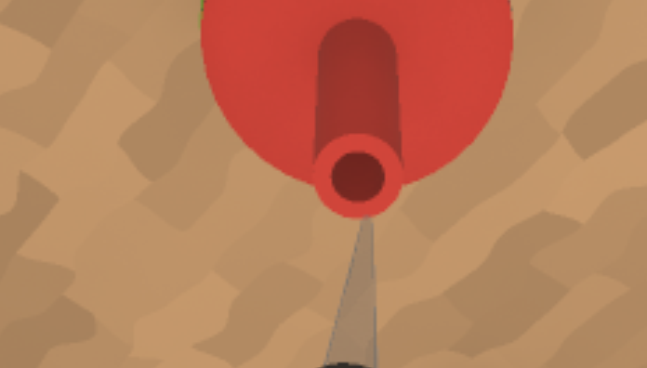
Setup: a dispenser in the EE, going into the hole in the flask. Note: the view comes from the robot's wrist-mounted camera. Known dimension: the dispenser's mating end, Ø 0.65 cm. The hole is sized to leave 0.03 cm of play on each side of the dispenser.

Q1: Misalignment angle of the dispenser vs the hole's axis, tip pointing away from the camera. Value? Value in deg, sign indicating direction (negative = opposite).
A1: 0

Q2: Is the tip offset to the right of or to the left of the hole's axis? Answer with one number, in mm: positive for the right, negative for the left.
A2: 1.2

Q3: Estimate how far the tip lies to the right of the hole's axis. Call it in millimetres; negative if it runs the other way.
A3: 1.2

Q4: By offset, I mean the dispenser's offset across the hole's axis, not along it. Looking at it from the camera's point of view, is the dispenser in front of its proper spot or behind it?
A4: front

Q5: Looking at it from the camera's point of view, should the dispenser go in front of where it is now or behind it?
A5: behind

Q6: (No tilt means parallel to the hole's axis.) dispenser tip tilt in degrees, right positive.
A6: 4

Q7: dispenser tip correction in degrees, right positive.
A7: -4

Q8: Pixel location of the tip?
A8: (367, 220)

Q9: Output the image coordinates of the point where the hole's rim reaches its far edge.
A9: (358, 202)

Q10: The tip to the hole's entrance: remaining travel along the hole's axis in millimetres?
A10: 21.4 mm

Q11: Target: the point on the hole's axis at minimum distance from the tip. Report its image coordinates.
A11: (358, 257)

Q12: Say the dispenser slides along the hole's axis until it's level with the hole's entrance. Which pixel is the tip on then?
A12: (366, 141)
